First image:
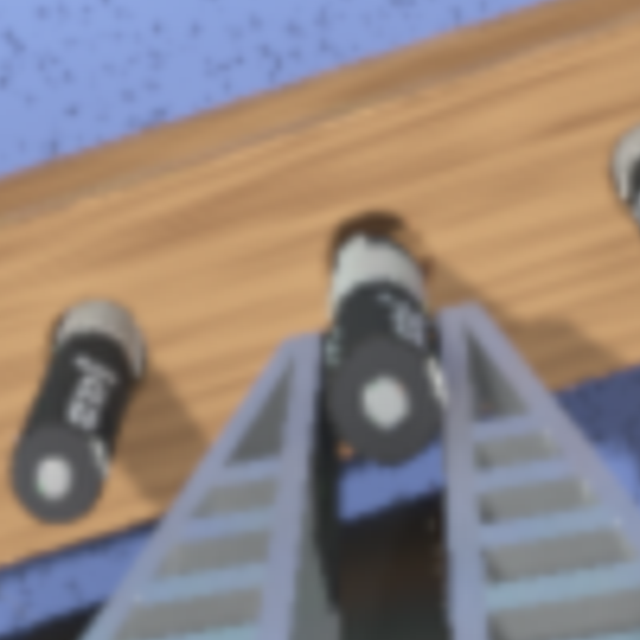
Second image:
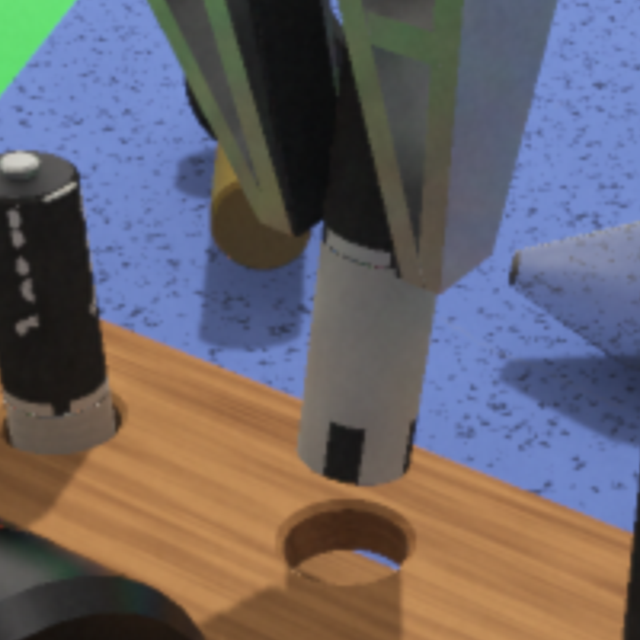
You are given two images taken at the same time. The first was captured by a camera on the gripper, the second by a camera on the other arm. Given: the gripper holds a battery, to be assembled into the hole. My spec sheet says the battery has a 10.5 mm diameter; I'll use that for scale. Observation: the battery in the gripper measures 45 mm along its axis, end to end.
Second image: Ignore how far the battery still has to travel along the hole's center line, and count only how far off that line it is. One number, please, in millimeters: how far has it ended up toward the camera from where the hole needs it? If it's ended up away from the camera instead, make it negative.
-1 mm

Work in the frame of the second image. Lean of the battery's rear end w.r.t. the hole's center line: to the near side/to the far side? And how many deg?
5 degrees to the far side

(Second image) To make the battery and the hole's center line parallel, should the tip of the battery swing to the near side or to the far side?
far side

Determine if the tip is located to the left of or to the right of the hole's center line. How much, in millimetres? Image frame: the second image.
1 mm right

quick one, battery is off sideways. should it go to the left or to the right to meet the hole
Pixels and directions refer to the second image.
to the left
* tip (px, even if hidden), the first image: (376, 284)
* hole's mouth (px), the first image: (378, 266)
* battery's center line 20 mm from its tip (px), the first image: (380, 330)
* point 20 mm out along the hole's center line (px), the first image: (380, 342)
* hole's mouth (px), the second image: (345, 540)
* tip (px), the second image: (353, 459)
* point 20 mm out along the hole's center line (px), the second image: (339, 357)
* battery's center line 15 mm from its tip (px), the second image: (374, 309)
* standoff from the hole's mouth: 9 mm
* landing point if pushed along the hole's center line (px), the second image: (355, 534)
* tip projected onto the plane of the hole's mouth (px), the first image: (376, 254)
